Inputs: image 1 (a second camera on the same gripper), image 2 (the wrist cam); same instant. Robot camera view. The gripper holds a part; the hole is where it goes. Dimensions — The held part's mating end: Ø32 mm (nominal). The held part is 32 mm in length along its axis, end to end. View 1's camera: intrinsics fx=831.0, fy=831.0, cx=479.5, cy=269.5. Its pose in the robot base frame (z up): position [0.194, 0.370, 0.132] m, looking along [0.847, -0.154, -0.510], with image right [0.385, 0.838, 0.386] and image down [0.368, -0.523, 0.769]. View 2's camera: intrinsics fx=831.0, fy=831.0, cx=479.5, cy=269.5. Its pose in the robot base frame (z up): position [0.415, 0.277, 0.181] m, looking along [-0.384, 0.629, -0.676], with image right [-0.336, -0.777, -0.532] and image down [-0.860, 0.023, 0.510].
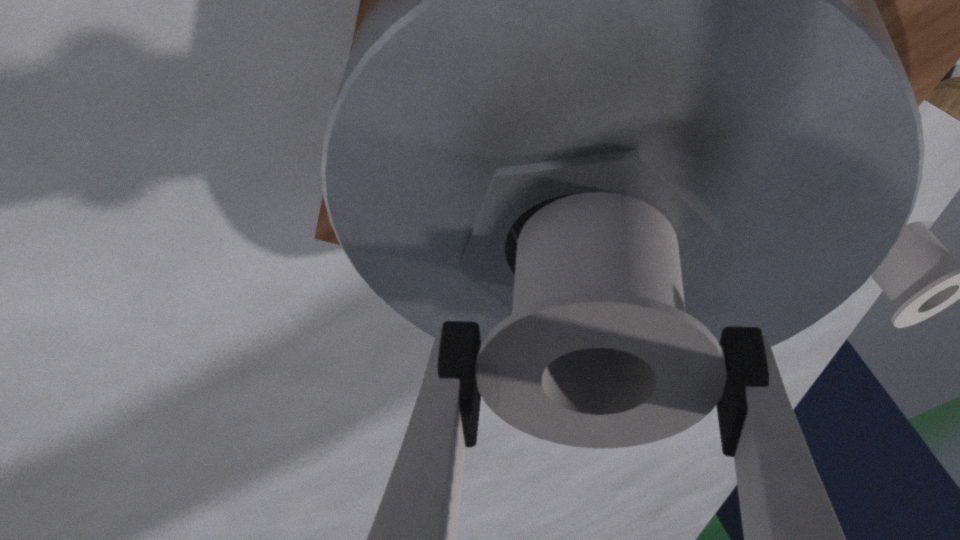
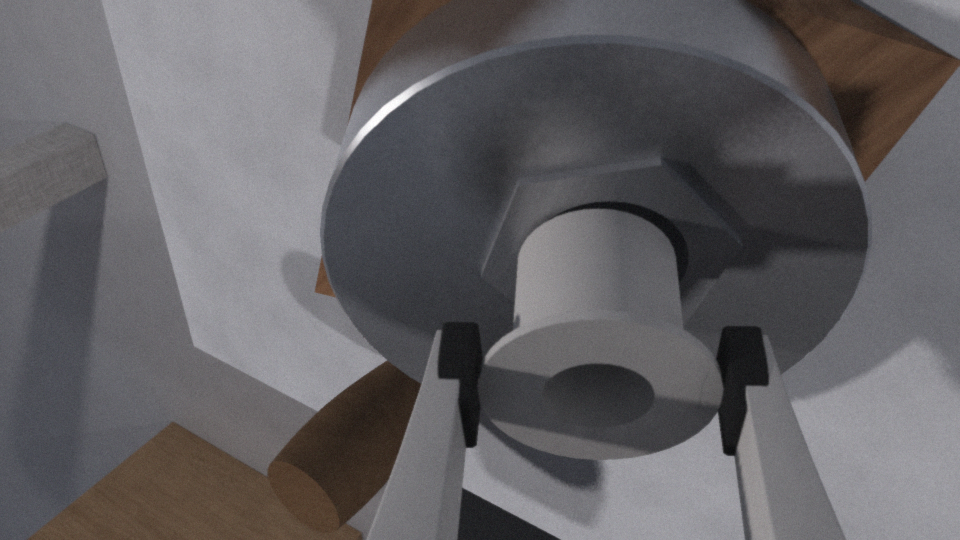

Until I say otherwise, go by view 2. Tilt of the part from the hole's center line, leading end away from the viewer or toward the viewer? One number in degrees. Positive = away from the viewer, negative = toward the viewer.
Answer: -1.3
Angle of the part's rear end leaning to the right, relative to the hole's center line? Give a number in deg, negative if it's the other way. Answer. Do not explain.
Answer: -0.1
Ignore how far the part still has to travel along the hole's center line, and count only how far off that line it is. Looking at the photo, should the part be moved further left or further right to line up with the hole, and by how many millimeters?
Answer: Further right, 2 mm
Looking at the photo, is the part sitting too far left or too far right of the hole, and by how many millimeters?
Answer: Too far left, 2 mm
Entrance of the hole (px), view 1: (585, 252)
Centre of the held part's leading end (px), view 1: (596, 251)
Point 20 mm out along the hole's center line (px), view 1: (585, 330)
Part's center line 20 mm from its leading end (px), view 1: (597, 329)
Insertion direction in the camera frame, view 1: [0.08, -0.74, 0.66]
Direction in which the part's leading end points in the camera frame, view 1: [0.08, -0.73, 0.68]
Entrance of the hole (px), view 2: (606, 262)
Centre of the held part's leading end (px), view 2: (595, 266)
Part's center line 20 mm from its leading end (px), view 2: (597, 343)
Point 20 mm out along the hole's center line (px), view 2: (608, 337)
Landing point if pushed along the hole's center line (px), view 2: (595, 264)
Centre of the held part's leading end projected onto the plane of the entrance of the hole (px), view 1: (596, 249)
